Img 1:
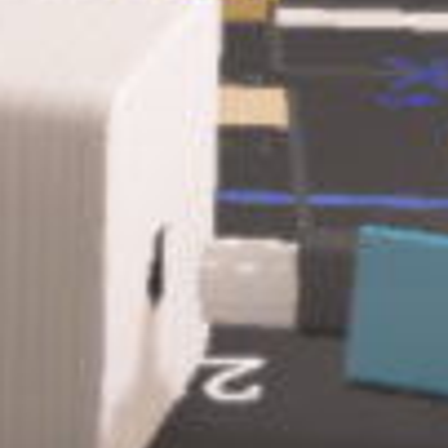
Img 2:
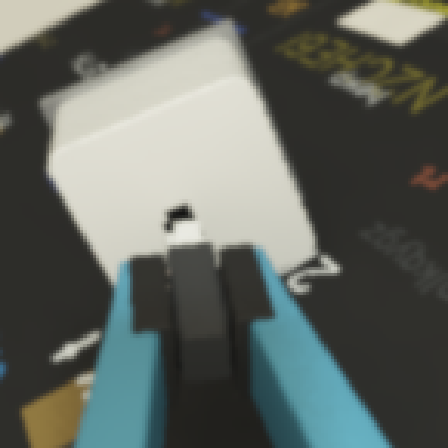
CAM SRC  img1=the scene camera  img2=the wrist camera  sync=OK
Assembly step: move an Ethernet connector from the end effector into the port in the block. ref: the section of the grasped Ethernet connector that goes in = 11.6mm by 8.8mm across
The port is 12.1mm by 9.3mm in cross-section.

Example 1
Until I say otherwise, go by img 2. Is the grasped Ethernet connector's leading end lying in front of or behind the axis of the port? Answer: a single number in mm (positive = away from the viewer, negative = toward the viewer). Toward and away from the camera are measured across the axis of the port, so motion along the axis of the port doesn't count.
+0.8
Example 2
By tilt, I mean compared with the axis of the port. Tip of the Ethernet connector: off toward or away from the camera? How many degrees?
Away, 5°
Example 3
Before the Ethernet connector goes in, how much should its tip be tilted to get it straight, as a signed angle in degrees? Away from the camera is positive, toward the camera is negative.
-5°
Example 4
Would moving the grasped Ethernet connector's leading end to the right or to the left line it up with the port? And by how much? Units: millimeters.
0.2 mm left
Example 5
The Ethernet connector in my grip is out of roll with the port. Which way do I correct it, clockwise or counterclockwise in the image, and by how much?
Counterclockwise, by 19°.
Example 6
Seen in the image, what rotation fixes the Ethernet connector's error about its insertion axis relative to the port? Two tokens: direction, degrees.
anticlockwise 19
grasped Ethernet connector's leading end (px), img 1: [205, 279]
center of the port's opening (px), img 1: [158, 267]
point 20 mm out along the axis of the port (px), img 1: [288, 286]
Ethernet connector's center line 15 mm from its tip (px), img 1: [303, 285]
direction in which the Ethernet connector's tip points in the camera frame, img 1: [-0.96, -0.01, 0.28]
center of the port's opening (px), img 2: [183, 223]
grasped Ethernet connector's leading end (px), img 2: [187, 239]
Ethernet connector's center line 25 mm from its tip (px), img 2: [194, 286]
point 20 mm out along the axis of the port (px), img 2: [190, 263]
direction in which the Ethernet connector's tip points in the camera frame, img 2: [-0.04, -0.34, 0.94]
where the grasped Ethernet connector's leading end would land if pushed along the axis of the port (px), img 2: [184, 226]
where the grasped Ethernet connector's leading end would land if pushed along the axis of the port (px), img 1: [157, 272]
